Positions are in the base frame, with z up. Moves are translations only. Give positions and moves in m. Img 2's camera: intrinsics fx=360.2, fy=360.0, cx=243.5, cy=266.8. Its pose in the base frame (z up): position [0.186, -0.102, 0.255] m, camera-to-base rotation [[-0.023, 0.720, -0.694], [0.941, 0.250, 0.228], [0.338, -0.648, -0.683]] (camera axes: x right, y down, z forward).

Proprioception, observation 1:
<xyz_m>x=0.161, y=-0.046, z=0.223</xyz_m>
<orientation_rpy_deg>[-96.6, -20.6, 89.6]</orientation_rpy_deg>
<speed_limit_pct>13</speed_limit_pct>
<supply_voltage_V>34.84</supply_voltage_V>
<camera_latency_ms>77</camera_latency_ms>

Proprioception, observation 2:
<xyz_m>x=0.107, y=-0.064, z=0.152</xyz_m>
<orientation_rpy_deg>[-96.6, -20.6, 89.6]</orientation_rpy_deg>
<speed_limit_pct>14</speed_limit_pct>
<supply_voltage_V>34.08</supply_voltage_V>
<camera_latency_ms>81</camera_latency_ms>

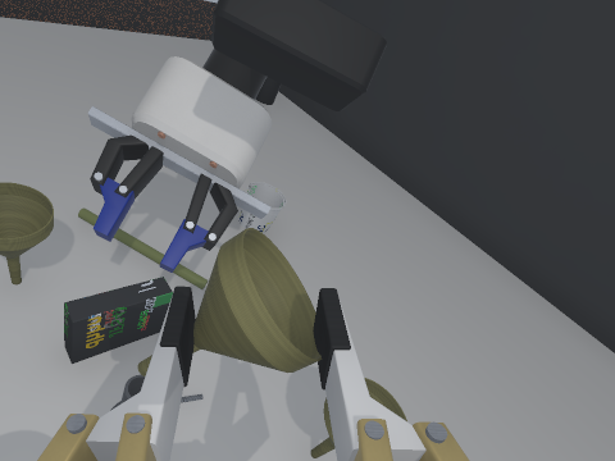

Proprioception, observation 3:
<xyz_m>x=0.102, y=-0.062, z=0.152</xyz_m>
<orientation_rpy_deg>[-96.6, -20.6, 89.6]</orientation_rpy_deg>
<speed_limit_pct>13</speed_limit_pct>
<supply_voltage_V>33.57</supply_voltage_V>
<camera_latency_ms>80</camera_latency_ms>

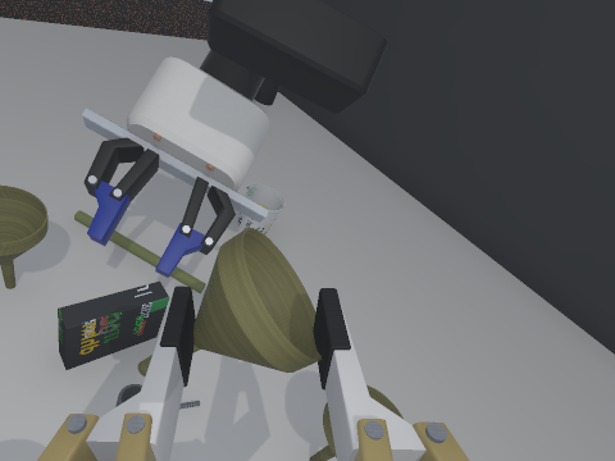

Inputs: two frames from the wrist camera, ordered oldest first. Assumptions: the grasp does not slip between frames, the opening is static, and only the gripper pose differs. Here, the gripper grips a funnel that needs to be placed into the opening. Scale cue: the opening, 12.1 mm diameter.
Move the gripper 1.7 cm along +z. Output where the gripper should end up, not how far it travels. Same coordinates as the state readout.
x=0.102, y=-0.062, z=0.169
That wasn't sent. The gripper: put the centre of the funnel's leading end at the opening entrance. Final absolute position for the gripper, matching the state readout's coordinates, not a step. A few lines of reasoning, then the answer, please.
Now at x=0.102, y=-0.062, z=0.152
Move by x=0.005, y=0.000, z=-0.020
x: 0.102 + 0.005 = 0.107
y: -0.062 + 0.000 = -0.062
z: 0.152 - 0.020 = 0.132
Answer: x=0.107, y=-0.062, z=0.132
